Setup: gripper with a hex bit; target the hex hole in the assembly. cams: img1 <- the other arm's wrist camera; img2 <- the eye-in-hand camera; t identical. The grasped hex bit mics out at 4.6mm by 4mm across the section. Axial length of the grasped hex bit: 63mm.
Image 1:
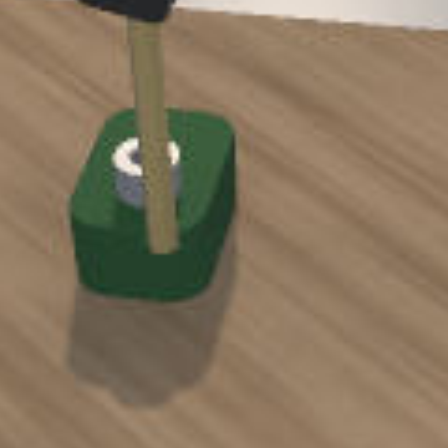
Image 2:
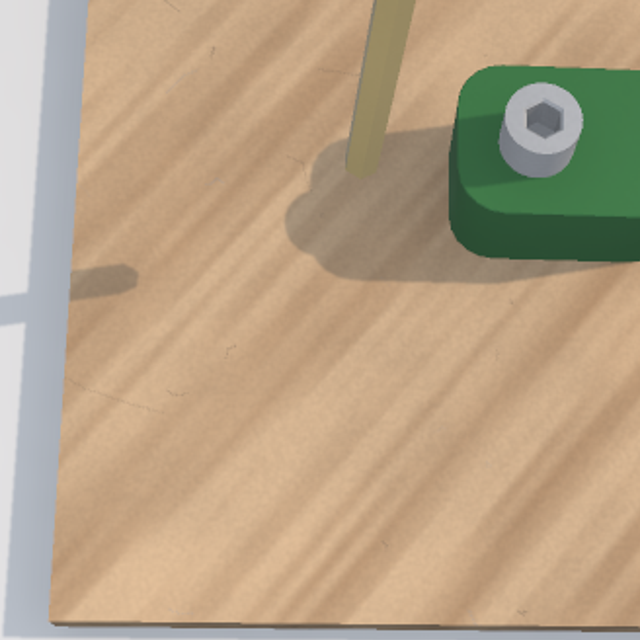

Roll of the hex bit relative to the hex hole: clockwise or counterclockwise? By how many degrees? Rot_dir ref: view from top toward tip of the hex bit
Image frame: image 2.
0 degrees

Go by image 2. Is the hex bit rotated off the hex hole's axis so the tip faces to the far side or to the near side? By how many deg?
2 degrees to the near side

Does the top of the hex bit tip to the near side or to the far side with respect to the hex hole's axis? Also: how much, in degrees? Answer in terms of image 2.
2 degrees to the far side

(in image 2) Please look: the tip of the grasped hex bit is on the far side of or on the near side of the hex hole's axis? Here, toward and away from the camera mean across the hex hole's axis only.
near side
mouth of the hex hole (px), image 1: (146, 155)
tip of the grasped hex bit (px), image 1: (163, 246)
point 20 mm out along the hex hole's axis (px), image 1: (136, 49)
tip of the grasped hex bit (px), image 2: (360, 164)
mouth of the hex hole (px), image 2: (544, 118)
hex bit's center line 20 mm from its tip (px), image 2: (379, 73)
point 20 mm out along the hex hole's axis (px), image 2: (571, 27)
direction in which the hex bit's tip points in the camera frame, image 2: [-0.15, 0.25, 0.96]
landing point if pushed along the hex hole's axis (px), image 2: (360, 172)
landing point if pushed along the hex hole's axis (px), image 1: (164, 258)

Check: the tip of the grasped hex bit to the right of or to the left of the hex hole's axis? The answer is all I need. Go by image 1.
right

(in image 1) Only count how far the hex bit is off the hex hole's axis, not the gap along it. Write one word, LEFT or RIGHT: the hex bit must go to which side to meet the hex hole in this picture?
LEFT
